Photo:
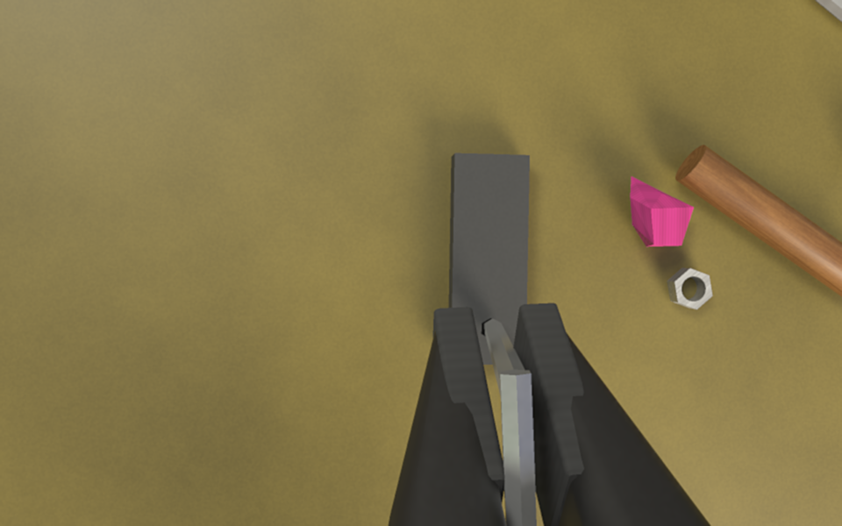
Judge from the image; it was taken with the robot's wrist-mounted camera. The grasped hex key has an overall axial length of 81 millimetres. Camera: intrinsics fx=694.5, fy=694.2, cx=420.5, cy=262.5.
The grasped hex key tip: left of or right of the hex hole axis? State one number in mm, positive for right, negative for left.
0
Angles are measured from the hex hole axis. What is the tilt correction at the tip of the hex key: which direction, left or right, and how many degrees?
Left, 8°
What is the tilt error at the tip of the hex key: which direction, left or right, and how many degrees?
Right, 8°
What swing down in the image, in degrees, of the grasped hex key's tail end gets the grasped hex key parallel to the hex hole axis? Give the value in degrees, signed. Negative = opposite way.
0
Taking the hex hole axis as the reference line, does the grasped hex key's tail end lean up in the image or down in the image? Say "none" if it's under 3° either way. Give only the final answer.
none
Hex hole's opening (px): (490,328)
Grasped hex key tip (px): (493,327)
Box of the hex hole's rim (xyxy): [481, 318, 499, 338]
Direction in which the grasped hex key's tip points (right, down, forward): [0.06, -0.02, 1.00]
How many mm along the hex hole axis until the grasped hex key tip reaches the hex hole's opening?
Hard to tell when looking along the axis: roughly 0 to 9 mm. A side view would settle it.
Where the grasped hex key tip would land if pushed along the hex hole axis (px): (492,327)
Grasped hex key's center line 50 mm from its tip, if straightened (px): (542,359)
